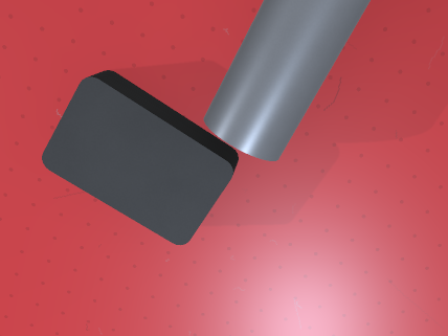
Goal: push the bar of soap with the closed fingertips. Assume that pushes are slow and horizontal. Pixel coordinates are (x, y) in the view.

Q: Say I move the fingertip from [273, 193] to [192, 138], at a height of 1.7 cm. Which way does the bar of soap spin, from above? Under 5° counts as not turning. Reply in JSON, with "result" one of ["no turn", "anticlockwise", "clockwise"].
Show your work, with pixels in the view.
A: In the view, it goes mostly left.
The center of mass is at [144, 158]. Projected to the push's height, it's at [141, 161].
The push's line passes above the center of mass.
Pushing left, above the center of mass, turns it counterclockwise.
Answer: {"result": "anticlockwise"}
